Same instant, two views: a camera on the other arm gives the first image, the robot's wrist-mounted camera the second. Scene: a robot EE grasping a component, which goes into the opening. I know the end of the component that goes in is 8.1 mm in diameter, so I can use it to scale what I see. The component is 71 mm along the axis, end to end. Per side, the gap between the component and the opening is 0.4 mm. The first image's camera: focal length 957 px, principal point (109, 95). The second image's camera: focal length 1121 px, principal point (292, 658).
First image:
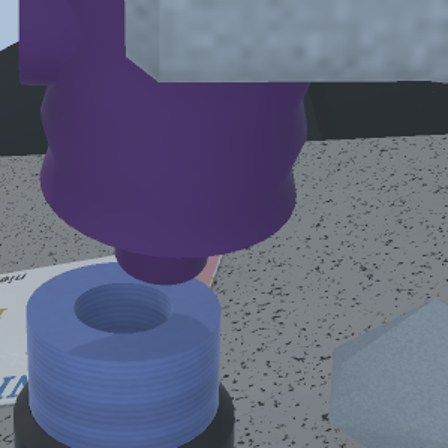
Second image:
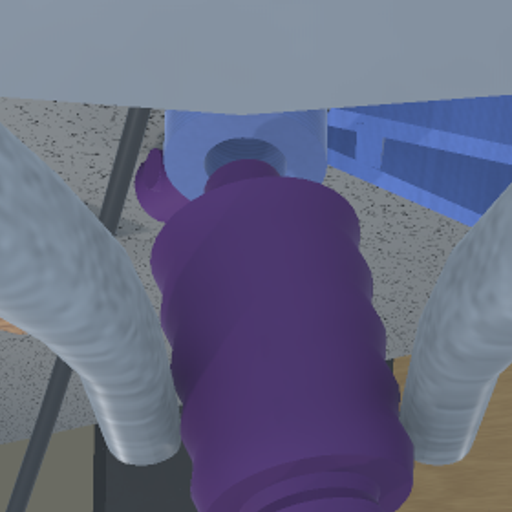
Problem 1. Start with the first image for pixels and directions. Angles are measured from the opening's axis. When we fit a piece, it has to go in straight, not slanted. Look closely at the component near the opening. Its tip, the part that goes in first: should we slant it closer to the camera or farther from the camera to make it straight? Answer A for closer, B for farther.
A

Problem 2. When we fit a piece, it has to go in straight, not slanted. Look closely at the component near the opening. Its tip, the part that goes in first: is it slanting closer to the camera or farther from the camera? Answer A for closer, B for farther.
B

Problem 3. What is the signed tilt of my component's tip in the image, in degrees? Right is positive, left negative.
-3.5°

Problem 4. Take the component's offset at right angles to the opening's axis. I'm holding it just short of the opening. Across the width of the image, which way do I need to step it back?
To the left.

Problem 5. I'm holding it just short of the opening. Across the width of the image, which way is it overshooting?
To the right.

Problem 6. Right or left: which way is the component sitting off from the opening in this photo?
right
